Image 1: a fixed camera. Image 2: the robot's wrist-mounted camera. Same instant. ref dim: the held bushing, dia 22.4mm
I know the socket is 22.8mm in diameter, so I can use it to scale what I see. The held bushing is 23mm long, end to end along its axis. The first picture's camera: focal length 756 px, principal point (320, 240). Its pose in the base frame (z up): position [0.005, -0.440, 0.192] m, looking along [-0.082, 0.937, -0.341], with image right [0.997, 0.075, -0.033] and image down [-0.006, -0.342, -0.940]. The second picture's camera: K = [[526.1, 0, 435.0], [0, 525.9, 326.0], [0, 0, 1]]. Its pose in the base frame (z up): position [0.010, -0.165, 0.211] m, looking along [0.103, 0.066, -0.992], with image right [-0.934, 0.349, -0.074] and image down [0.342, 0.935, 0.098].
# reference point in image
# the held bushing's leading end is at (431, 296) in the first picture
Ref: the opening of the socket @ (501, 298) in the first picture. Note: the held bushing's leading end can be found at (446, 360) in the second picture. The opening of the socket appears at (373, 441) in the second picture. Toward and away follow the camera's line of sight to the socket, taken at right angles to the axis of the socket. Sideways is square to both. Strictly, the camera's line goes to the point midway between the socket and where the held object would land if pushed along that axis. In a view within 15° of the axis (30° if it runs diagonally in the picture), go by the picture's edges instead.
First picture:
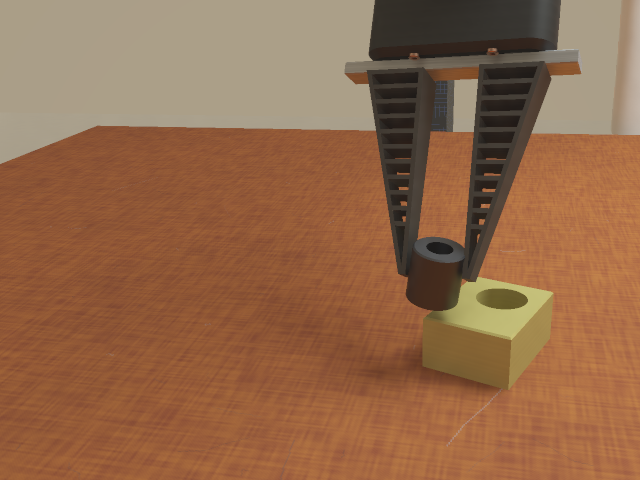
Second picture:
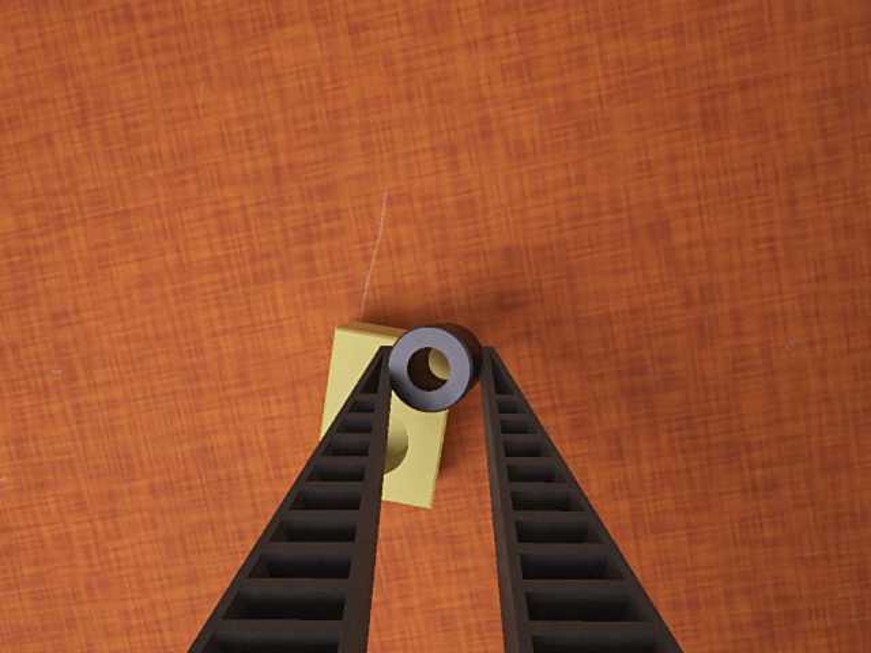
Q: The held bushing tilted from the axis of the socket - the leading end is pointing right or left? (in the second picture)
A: right
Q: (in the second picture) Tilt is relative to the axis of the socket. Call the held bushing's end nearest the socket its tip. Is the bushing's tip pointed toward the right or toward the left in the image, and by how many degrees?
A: Toward the right, 9°
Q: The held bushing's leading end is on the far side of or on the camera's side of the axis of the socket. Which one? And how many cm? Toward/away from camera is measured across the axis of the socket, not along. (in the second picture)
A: camera's side, 3.58 cm
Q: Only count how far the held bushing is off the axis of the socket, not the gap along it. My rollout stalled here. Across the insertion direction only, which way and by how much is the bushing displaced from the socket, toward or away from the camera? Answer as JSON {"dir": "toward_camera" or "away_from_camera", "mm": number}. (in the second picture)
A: {"dir": "toward_camera", "mm": 35.8}
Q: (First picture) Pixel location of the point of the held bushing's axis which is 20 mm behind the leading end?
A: (438, 255)
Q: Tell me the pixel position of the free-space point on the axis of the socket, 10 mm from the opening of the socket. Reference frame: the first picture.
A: (502, 277)
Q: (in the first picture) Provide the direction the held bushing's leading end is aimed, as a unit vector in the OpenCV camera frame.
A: [-0.07, 0.89, 0.45]
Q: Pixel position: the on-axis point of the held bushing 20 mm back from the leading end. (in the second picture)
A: (431, 367)
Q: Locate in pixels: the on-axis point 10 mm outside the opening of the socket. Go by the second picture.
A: (366, 452)
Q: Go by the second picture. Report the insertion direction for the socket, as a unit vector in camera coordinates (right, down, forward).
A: [0.07, -0.10, 0.99]
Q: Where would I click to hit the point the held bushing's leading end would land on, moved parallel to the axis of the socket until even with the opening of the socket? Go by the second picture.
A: (448, 355)
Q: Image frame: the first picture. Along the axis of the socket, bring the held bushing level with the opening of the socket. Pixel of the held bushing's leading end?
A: (431, 315)
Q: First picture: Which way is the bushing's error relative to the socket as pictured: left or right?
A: Left
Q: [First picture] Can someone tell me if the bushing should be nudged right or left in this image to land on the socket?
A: It should be nudged right.
